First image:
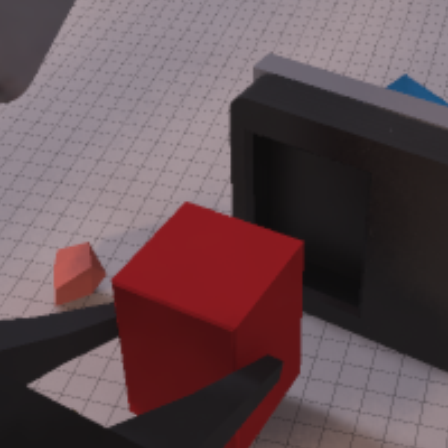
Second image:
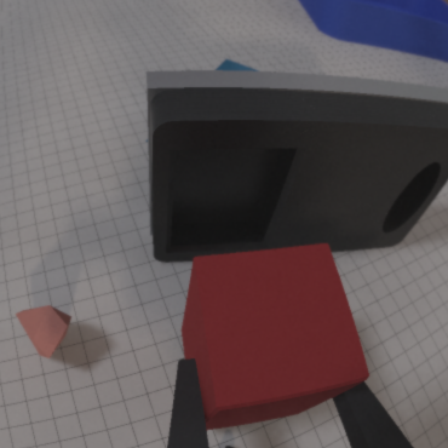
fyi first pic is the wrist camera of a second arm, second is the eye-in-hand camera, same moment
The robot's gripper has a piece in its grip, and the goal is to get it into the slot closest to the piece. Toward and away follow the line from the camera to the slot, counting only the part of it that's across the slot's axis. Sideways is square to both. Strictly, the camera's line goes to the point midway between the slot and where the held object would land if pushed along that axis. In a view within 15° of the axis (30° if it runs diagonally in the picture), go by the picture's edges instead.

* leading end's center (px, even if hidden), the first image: (246, 287)
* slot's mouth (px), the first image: (304, 226)
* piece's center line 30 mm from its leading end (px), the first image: (192, 355)
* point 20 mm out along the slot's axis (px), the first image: (271, 263)
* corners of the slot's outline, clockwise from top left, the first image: (249, 136), (365, 176), (355, 311), (251, 268)
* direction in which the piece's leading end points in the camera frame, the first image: [0.49, -0.57, 0.66]
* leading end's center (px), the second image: (244, 292)
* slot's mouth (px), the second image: (227, 207)
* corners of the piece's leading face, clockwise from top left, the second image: (195, 256), (324, 243), (276, 315), (183, 327)
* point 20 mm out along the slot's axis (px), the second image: (236, 255)
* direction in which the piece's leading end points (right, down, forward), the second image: [-0.08, -0.79, 0.60]
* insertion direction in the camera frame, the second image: [-0.03, -0.79, 0.61]
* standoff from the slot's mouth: 34 mm
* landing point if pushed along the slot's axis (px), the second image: (228, 205)
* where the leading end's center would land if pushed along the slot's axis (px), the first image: (304, 223)

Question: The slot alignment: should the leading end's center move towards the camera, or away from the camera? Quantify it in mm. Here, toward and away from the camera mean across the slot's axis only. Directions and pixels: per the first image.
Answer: away, 1 mm

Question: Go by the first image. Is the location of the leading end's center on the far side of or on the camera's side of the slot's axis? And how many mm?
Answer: camera's side, 1 mm

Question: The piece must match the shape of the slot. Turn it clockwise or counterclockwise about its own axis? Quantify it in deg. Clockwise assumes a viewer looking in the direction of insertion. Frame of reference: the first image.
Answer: 0 deg

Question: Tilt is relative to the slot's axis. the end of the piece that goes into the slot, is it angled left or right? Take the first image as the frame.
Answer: left

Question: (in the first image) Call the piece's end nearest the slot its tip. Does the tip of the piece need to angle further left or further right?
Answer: Further right
